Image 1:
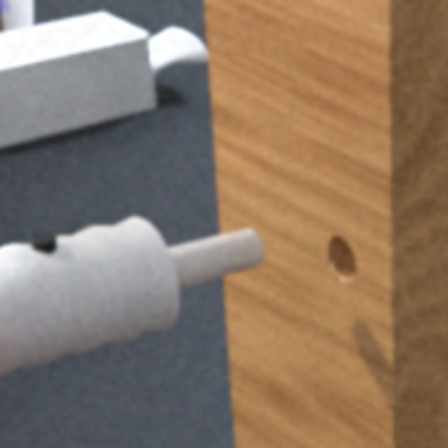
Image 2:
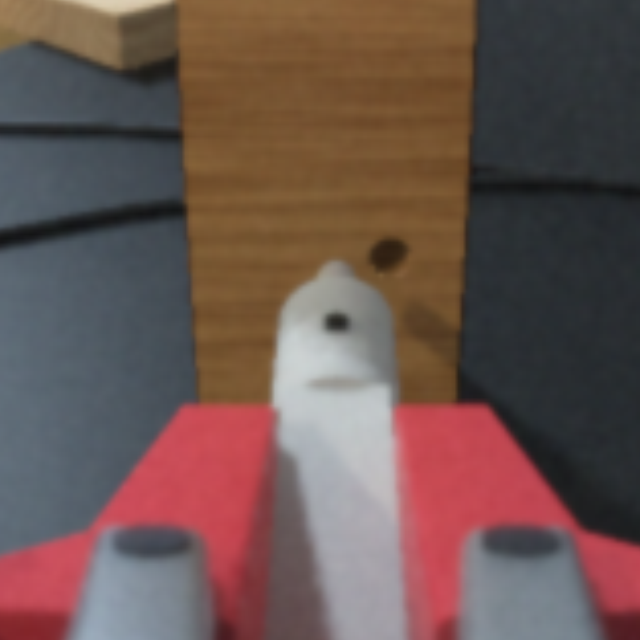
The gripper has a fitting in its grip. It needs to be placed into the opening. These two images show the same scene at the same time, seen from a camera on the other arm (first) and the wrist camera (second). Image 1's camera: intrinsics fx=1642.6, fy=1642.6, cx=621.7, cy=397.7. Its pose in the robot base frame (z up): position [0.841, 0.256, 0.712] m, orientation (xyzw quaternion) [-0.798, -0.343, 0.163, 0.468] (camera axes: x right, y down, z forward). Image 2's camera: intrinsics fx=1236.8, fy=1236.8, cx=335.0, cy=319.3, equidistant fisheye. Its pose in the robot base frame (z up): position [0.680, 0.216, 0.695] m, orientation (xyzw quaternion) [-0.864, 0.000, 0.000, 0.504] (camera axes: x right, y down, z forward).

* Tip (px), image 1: [253, 248]
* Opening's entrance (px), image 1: [341, 259]
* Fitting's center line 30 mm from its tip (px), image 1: [30, 304]
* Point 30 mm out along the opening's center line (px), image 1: [130, 329]
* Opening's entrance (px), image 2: [390, 257]
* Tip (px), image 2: [336, 277]
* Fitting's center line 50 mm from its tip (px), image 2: [335, 492]
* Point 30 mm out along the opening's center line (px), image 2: [400, 373]
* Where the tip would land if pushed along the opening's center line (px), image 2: [336, 250]
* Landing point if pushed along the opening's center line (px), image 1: [306, 231]
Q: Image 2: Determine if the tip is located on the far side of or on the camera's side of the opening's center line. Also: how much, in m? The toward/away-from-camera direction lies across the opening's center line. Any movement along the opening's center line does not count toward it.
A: Camera's side, 0.0015 m
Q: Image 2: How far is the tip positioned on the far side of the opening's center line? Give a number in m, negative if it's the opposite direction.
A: -0.0015
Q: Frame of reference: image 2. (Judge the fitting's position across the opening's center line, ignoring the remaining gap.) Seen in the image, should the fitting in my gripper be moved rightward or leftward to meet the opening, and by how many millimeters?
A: Rightward, 7.4 mm
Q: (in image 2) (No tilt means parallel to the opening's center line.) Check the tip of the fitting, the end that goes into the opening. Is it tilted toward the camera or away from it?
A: Away from it
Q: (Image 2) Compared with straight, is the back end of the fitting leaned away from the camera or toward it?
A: Toward the camera
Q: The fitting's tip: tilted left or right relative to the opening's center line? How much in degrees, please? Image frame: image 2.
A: 0.0°
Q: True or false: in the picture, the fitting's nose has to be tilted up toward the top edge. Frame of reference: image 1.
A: True
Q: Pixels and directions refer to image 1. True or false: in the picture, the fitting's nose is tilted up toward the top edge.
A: False
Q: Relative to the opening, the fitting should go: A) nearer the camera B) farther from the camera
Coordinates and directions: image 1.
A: A
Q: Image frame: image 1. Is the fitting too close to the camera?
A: No.
